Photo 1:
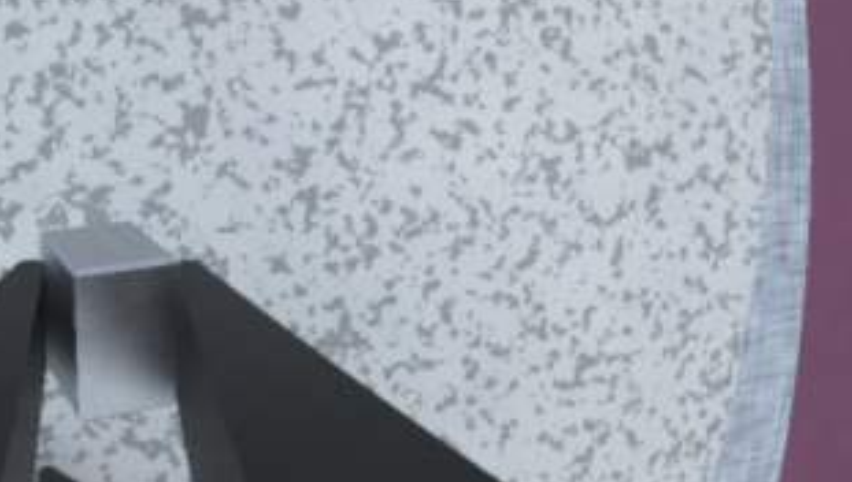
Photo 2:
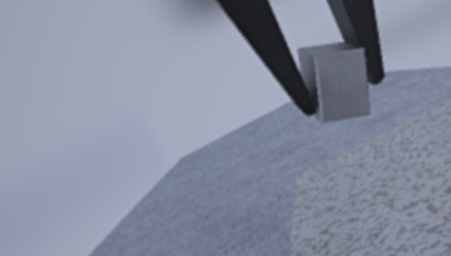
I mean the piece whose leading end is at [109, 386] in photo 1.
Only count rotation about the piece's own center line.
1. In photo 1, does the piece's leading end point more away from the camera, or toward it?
away
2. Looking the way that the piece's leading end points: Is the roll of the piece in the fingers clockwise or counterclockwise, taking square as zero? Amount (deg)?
counterclockwise, 17°
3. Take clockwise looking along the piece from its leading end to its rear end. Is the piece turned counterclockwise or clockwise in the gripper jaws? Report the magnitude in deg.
clockwise, 17°
